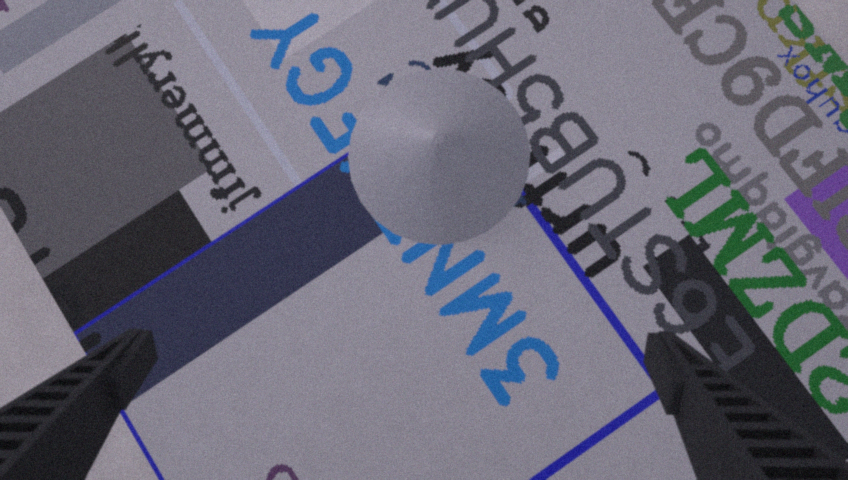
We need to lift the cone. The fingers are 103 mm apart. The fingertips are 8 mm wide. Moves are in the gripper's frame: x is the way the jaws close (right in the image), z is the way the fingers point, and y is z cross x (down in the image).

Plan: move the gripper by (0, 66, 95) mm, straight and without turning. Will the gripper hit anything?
Yes

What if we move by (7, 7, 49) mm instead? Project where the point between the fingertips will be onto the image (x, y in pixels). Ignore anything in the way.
(432, 266)
